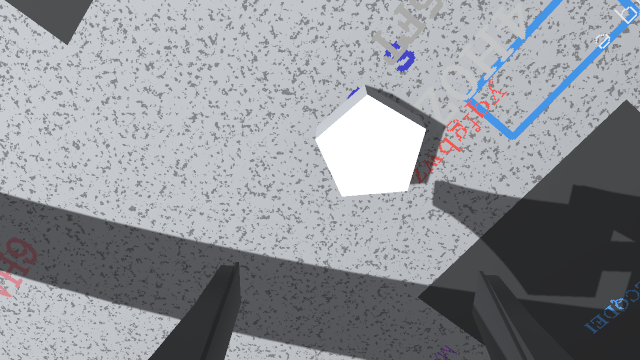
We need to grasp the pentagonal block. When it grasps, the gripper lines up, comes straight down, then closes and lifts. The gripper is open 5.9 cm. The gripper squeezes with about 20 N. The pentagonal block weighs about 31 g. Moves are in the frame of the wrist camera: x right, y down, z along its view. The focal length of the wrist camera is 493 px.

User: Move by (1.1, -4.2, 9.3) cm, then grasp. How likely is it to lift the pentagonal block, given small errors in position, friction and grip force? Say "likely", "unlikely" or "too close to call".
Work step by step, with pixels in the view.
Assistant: Open fingertips: (300, 144) and (434, 148)
Their height above the table: 2.5 cm
Way in: clear.
Between the pads: nothing. They close 0.3 cm short of it.
Answer: unlikely
